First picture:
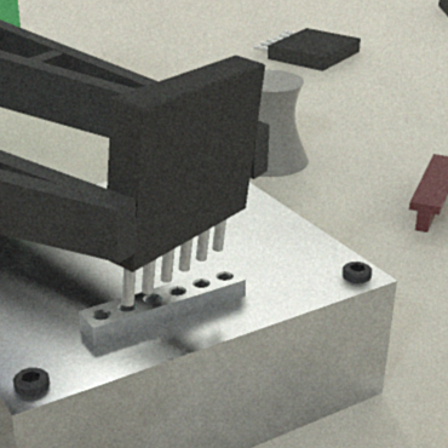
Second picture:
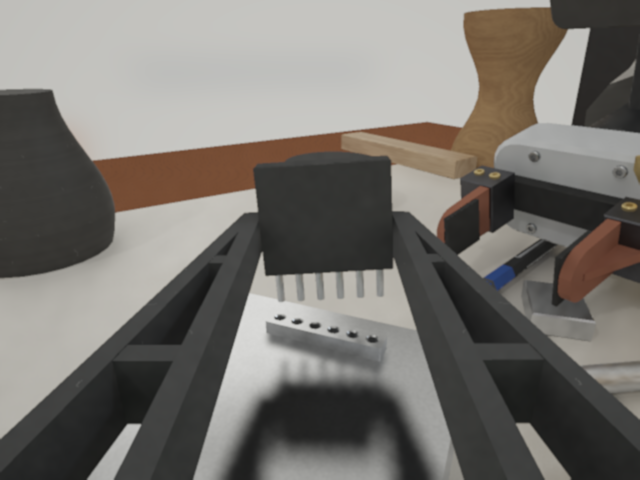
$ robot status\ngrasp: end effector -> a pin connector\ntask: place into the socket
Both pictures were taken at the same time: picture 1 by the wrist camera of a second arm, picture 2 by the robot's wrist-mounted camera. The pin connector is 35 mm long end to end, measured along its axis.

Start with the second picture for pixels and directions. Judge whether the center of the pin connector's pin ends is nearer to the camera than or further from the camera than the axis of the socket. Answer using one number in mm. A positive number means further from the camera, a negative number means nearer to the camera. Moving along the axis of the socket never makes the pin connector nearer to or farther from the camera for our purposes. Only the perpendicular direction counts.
+3.7
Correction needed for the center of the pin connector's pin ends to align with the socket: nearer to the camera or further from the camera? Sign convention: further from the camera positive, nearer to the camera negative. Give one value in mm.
-3.7
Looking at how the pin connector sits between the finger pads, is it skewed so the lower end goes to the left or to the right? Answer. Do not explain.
right
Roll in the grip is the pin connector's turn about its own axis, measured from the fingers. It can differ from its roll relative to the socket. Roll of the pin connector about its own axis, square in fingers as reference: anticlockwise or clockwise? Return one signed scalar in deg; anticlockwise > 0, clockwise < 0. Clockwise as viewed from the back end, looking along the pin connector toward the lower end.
0
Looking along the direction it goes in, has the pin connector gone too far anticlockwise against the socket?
Yes
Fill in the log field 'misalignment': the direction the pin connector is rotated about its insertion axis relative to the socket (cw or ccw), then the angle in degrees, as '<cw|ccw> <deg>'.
ccw 23
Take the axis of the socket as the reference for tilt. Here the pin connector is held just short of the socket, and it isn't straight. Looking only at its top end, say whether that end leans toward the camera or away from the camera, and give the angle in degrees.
Away from the camera, 4°
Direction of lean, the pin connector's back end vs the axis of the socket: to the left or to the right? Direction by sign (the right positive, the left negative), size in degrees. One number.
-3
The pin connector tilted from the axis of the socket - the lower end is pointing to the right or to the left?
right
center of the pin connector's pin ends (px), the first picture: [175, 274]
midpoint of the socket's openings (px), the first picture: [165, 294]
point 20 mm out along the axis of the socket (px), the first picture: [162, 194]
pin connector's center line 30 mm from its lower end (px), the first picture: [190, 110]
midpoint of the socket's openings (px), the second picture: [324, 327]
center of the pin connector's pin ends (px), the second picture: [330, 298]
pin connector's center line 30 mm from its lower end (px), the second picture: [323, 182]
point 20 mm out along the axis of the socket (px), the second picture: [323, 256]
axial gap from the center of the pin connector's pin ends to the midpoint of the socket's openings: 6.4 mm
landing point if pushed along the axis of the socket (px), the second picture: [330, 319]
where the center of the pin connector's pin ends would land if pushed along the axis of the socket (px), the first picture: [175, 305]
